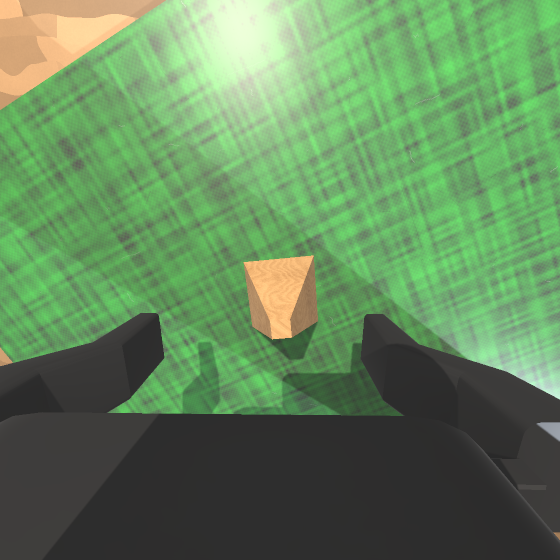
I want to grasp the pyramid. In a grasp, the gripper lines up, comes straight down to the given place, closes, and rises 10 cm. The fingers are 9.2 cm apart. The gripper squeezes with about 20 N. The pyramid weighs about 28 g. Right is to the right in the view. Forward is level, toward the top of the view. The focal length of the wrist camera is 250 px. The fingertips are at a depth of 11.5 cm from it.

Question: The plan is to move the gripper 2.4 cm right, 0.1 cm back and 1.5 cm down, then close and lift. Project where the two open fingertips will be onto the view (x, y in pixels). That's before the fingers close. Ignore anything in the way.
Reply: [222, 325] and [400, 326]

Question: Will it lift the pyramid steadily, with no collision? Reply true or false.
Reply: true

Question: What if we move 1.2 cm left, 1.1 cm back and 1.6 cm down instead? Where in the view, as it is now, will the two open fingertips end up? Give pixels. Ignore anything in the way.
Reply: [155, 342] and [328, 343]
